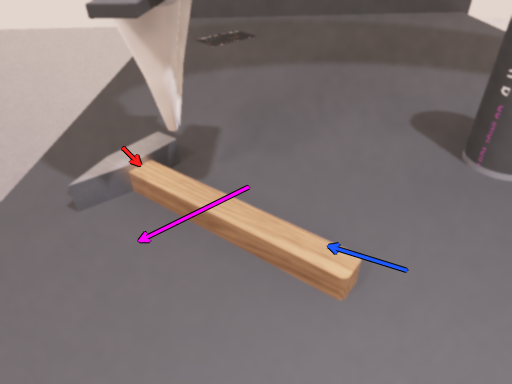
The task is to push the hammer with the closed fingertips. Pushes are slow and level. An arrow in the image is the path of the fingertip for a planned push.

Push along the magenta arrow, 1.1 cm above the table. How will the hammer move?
It slides, and turns clockwise by about 45° (seen from above).
